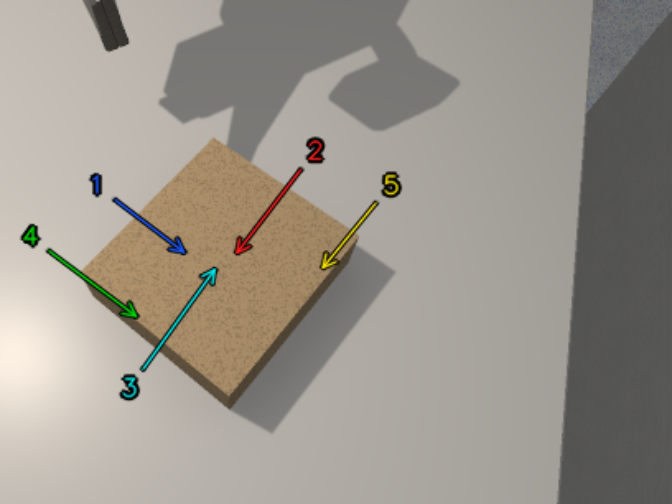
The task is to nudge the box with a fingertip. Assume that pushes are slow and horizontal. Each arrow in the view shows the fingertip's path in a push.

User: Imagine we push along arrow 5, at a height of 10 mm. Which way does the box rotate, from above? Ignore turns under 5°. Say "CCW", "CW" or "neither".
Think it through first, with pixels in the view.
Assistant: The push goes from (375, 203) to (322, 267).
In the view, it goes mostly down.
The center of mass is at (221, 267). Projected to the push's height, it's at (221, 273).
The push's line passes right of the center of mass.
Pushing down, right of the center of mass, turns it clockwise.
Answer: CW
